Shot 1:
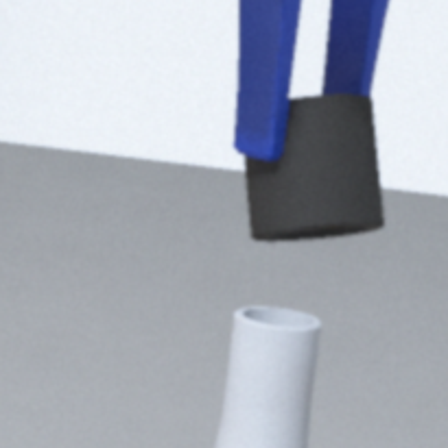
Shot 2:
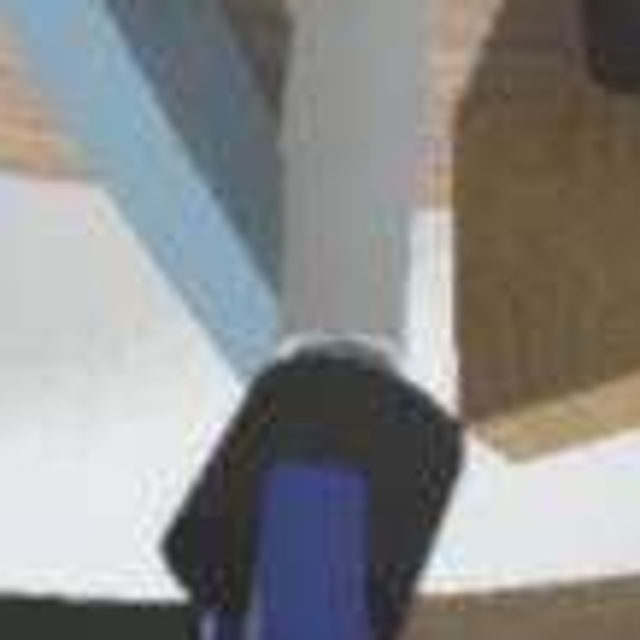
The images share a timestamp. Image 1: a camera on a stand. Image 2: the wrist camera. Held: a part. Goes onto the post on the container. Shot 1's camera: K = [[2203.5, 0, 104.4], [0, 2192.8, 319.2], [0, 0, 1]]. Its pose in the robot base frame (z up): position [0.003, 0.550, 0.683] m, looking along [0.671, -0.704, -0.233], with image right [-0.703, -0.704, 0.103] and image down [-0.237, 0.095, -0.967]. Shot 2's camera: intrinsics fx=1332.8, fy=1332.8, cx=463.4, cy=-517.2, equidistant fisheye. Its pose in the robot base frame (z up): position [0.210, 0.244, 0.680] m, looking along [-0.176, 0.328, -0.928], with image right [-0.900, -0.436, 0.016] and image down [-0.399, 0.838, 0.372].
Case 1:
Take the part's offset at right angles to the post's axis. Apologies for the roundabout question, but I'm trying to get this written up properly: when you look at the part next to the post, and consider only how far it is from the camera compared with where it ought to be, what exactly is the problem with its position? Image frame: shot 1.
It's too far from the camera
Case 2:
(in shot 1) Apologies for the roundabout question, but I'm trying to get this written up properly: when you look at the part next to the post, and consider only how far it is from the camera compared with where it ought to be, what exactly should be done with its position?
Move it closer to the camera
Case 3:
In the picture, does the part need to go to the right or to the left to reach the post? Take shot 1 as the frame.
It needs to go to the left.
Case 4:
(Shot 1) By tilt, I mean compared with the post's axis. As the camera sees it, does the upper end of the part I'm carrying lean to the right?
No
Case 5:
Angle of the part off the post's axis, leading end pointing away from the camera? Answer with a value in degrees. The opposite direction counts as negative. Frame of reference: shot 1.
-16
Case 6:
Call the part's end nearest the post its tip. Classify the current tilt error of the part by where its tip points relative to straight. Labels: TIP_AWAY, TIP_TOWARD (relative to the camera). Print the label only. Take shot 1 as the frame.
TIP_TOWARD
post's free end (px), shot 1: (278, 317)
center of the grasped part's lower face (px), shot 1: (317, 233)
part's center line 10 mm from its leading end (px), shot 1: (310, 156)
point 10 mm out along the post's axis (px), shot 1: (288, 239)
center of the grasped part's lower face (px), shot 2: (356, 427)
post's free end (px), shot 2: (341, 364)
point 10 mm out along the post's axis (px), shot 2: (335, 466)
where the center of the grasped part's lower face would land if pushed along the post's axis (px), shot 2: (361, 321)
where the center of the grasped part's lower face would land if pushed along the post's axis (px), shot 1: (308, 309)
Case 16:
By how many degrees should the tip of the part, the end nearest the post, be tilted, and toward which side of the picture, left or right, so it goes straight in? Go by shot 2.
17° to the left
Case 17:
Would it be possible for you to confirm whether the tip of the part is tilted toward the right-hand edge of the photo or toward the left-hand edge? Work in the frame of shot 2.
It is tilted toward the right-hand edge.
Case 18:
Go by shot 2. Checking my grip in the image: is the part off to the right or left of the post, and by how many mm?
Right, 1.4 mm
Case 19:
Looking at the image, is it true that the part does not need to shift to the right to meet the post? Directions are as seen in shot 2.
Yes
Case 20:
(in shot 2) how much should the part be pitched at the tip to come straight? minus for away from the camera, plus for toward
+12°
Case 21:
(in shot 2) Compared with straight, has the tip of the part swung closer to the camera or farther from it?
farther
